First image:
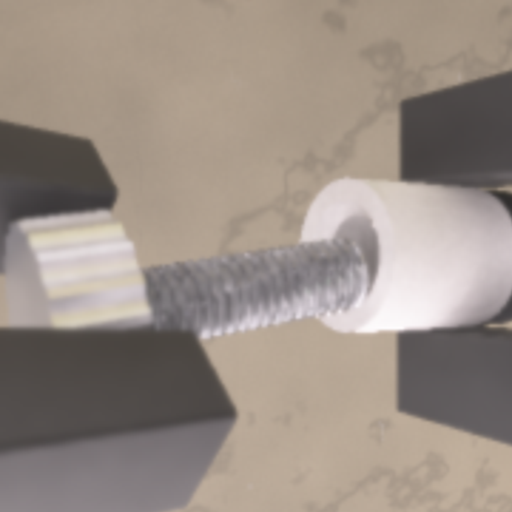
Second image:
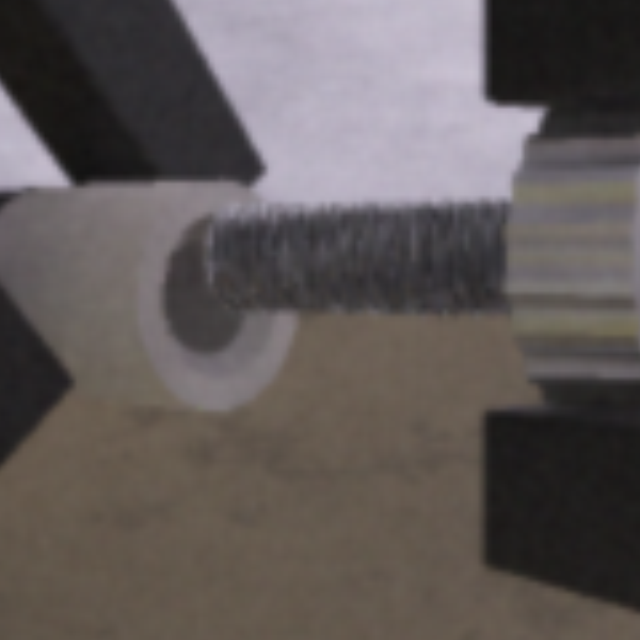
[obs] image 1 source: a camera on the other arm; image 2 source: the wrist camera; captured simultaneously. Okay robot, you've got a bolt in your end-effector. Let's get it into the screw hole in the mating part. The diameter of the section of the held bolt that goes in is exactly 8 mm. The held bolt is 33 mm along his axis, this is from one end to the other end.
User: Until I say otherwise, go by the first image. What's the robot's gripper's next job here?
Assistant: Swing the bolt's back end 9 degrees up in the image and 7 degrees towards the camera, pivoting on its tip. Move the bolt 1.9 mm up in the image and 1.9 mm away from the camera. Then slide it straight in.
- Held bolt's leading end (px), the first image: [348, 273]
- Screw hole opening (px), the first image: [343, 255]
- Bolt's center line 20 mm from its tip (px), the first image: [170, 304]
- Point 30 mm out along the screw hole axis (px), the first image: [75, 251]
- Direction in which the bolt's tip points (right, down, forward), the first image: [0.86, -0.14, 0.49]
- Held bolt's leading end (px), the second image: [233, 257]
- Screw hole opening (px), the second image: [222, 295]
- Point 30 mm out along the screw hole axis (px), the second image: [580, 303]
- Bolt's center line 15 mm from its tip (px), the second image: [420, 257]
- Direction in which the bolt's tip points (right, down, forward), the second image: [-0.87, 0.00, 0.50]
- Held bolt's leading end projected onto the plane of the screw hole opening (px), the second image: [224, 257]
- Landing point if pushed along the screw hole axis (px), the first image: [355, 273]
